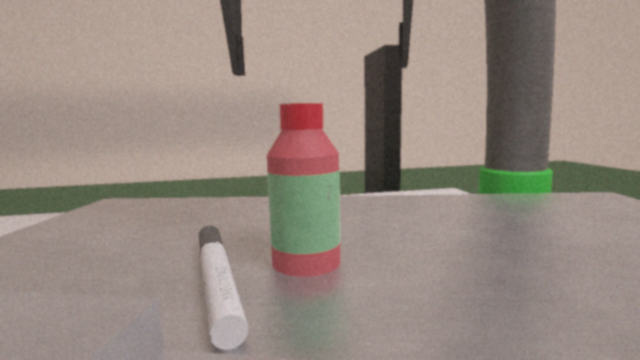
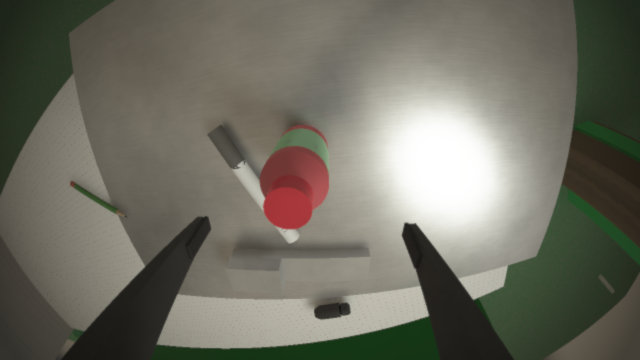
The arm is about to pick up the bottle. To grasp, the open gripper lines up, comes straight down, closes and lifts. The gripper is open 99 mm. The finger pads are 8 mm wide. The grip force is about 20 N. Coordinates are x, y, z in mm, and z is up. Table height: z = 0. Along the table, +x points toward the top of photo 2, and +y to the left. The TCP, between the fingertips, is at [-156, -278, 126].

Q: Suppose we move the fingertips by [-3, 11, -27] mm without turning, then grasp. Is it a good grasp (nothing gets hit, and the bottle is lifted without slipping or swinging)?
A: Yes.

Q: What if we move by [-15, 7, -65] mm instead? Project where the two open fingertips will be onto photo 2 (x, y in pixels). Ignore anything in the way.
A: [237, 190] and [368, 194]

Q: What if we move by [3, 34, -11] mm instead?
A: [166, 204] and [335, 212]

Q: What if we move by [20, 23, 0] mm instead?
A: [165, 187] and [361, 193]

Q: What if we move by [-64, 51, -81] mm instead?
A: [208, 228] and [311, 234]

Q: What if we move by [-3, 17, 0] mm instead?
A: [184, 225] and [369, 234]

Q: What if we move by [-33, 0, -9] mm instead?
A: [227, 258] and [389, 264]

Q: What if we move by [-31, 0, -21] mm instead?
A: [232, 244] and [386, 249]

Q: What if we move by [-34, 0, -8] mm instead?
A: [227, 260] and [389, 266]
